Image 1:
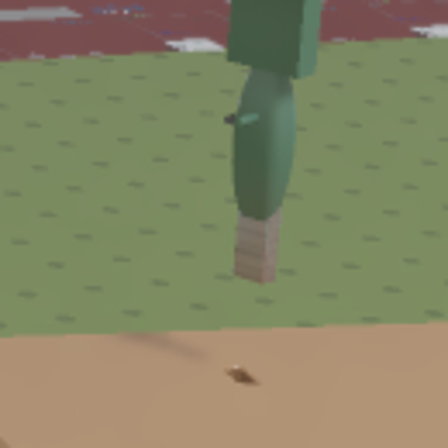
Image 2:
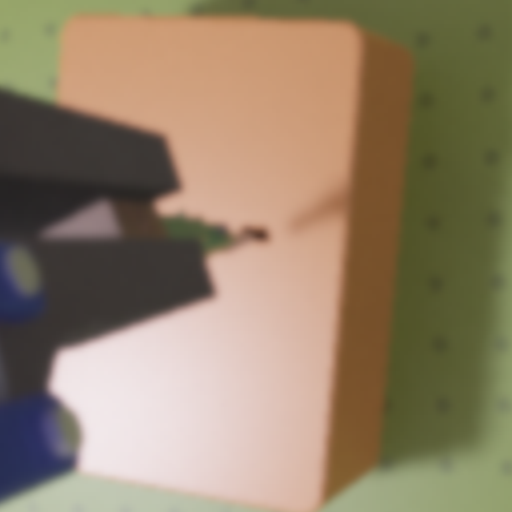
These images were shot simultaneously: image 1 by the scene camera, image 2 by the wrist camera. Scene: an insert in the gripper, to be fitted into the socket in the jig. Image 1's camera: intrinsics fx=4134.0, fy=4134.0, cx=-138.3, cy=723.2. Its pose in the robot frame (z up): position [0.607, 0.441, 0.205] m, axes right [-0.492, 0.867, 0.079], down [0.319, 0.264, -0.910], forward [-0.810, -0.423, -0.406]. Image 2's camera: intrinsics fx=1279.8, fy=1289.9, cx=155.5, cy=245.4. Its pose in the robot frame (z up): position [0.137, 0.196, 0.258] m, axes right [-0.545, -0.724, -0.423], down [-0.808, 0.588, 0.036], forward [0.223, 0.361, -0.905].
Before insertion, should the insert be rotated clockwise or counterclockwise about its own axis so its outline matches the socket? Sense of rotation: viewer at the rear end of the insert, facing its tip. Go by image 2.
clockwise
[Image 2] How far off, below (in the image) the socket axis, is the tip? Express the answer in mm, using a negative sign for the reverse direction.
1.0
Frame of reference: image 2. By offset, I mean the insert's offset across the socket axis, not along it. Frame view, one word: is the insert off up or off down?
down
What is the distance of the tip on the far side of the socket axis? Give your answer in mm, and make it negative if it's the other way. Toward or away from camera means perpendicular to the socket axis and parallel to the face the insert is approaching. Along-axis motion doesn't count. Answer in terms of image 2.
-1.6
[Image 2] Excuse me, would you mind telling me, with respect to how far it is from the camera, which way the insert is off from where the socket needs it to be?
Too near the camera
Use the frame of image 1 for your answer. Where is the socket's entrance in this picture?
(240, 375)
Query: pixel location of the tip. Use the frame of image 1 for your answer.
(251, 278)
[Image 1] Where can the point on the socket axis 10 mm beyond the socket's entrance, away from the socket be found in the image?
(250, 294)
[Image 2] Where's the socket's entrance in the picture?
(254, 234)
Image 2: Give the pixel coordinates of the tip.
(240, 241)
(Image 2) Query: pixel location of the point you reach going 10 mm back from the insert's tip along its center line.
(217, 241)
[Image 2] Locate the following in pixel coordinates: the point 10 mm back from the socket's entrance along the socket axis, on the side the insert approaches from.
(233, 235)
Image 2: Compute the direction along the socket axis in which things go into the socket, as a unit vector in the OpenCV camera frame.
[0.42, -0.04, 0.91]
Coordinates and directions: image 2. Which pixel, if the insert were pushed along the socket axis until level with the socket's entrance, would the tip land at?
(263, 239)
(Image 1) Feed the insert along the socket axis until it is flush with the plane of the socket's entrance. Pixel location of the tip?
(240, 369)
